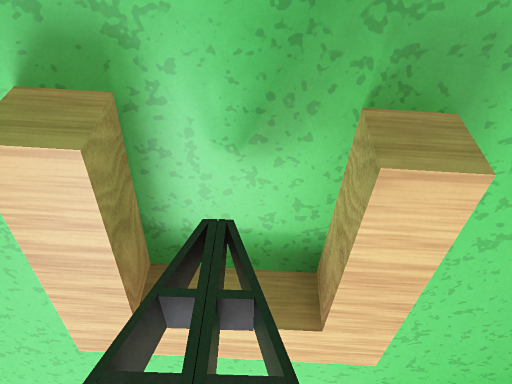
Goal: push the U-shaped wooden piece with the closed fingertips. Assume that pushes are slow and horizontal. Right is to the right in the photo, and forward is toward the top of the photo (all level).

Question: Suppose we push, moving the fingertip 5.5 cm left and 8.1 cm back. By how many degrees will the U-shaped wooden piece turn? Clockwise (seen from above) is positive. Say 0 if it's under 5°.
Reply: -18

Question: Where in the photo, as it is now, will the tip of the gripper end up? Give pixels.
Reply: (92, 361)

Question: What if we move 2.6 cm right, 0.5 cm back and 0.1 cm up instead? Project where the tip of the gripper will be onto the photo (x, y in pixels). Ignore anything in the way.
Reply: (323, 247)

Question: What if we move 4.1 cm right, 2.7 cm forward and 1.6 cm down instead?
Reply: (396, 102)
